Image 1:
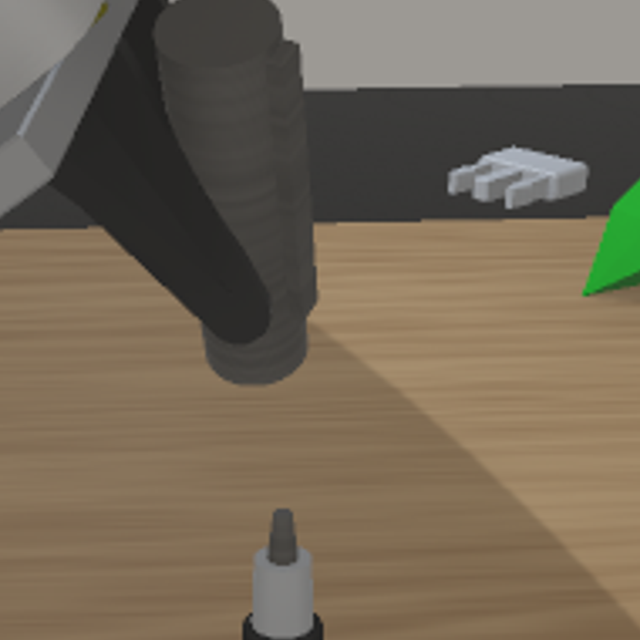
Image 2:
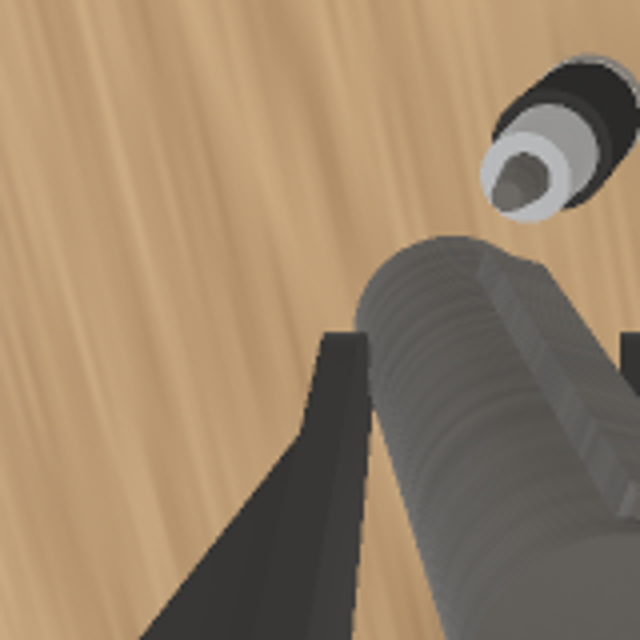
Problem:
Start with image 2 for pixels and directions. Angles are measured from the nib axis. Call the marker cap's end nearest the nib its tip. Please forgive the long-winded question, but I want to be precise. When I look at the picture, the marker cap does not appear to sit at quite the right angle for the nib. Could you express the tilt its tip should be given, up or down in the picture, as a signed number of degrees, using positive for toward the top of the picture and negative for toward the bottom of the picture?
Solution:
-2°

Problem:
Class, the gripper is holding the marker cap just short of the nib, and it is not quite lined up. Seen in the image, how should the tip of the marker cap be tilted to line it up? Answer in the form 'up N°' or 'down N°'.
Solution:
down 2°

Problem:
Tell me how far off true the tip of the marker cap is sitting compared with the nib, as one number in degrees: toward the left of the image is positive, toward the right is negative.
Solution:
25°

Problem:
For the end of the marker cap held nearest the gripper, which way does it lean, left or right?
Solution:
right

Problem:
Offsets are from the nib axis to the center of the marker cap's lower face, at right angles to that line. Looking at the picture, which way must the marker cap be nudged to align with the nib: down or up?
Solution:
Up

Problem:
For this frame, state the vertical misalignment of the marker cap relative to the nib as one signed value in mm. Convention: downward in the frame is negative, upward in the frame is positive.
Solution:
-4.2 mm

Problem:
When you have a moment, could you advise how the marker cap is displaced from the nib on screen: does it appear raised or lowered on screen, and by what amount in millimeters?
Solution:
Lowered, 4.2 mm

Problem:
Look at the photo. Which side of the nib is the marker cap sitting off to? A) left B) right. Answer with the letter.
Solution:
B

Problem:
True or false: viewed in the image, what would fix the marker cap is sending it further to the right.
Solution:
False
